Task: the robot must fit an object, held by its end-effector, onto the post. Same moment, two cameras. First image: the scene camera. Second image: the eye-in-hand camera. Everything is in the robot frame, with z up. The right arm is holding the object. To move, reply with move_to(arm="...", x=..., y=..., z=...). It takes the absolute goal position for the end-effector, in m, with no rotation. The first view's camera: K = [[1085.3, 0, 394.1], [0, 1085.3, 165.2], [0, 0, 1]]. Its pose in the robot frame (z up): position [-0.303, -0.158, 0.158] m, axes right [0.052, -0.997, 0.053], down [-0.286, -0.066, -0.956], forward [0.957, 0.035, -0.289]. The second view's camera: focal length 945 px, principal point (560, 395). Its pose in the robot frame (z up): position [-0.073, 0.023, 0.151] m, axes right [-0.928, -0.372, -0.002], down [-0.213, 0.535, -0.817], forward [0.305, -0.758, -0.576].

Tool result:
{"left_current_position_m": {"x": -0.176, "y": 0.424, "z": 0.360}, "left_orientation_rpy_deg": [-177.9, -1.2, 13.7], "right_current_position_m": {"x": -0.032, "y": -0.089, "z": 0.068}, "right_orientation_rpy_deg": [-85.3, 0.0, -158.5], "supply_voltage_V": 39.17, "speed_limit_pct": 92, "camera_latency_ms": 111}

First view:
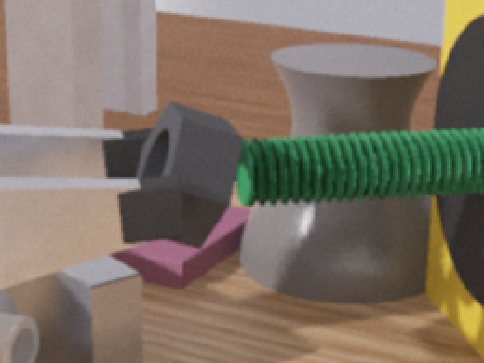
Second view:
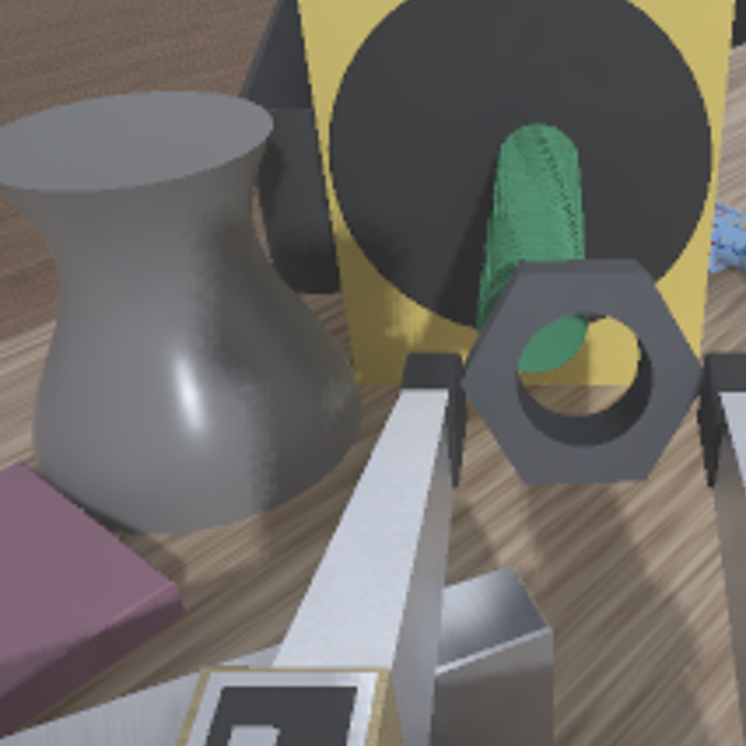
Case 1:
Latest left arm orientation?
[-177.9, -1.2, 13.7]
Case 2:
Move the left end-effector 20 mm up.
move_to(arm="left", x=-0.176, y=0.424, z=0.380)
